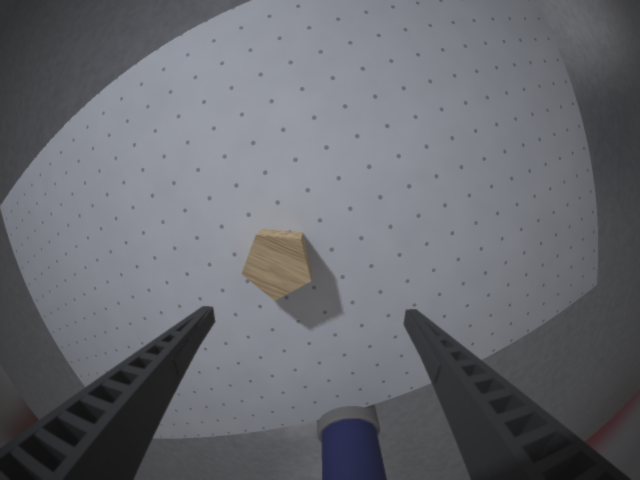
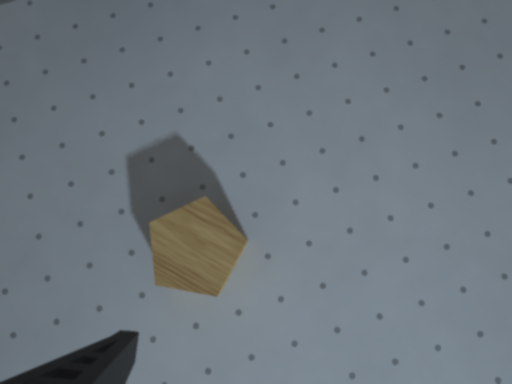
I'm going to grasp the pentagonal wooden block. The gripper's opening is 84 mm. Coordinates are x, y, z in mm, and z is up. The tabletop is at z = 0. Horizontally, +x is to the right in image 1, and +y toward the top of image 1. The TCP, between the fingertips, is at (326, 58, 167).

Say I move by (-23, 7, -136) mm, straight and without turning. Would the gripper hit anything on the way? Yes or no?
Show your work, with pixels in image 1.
Path of the gripper's tip: (308, 318) to (287, 233)
Height above the table: 167 mm to 31 mm
Nothing is in the way.
Answer: No

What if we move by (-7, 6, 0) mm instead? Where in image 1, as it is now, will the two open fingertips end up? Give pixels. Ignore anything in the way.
(198, 301) and (390, 306)

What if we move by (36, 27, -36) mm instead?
(298, 236) and (450, 238)

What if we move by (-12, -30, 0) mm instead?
(203, 363) and (373, 370)

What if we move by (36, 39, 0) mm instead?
(290, 227) and (486, 231)

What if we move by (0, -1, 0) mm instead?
(214, 316) and (403, 319)

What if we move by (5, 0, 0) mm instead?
(224, 314) and (414, 316)

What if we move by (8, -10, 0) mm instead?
(234, 333) and (418, 334)

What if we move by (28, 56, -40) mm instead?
(283, 181) and (438, 186)
